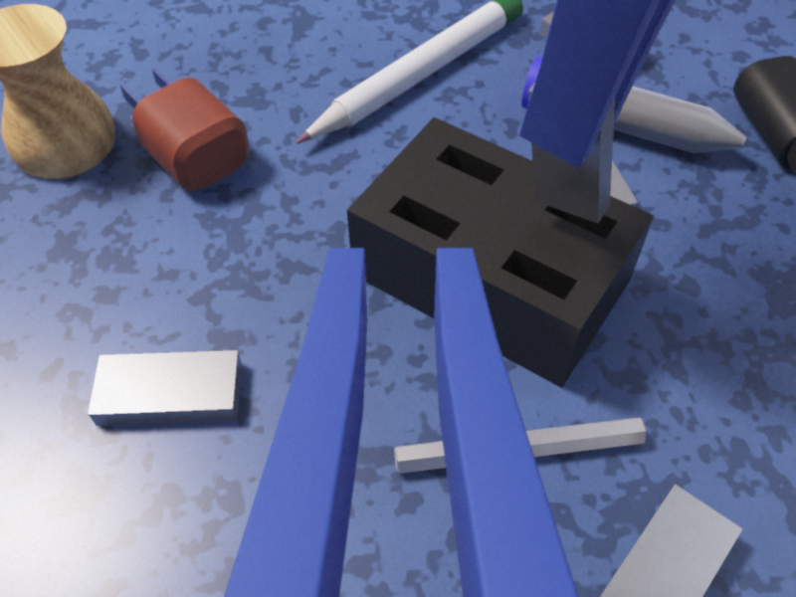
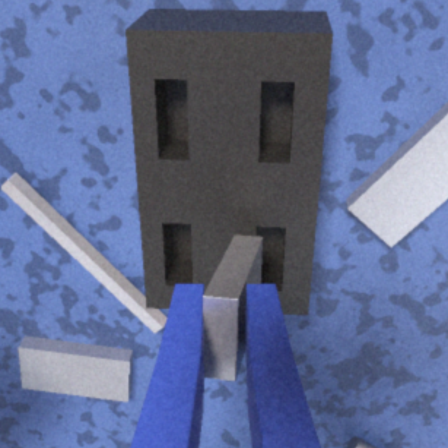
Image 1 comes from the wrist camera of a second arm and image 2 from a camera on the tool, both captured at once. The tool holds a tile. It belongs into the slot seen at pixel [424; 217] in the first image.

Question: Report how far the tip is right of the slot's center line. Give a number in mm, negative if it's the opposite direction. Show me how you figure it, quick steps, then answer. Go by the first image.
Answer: Tip at (572, 203), slot at (424, 217)
Gap along the axis ≈ 9.1 mm
Pushed straight in, it lands at (566, 225)
Its miss has a component of 142.0 px right
Scale that way ≈ 3.64 px/mm
Offset = 142.0 / 3.64 = 39.0 mm
Answer: 39.0
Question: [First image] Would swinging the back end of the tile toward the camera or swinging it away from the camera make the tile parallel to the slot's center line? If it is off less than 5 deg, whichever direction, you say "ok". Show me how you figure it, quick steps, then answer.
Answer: If it were straight, the tile would be seen about 43° from end-on
It's seen about 41° from end-on
Its back end leans 43 - 41 = 2° toward the camera, so its tip points away from the camera
Answer: ok
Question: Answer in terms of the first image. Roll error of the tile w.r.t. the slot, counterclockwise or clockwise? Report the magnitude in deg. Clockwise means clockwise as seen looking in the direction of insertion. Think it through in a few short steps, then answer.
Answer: Across its tip, its midline runs from (541, 192) to (604, 214)
Matched to the slot, that would run from (541, 192) to (604, 214)
So it's rolled about 0°
Answer: 0 deg
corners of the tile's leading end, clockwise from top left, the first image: (547, 183), (610, 205), (598, 223), (535, 201)
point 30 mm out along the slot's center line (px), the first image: (426, 137)
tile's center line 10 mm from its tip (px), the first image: (571, 177)
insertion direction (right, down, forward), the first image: [0.01, 0.58, 0.81]
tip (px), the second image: (247, 270)
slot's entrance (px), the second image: (172, 121)
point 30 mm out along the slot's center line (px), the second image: (150, 166)
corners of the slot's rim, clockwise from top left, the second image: (154, 78), (187, 79), (189, 160), (158, 159)
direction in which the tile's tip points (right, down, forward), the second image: [0.18, -0.43, 0.89]
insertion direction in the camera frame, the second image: [0.08, -0.55, 0.83]
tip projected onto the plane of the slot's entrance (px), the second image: (249, 253)
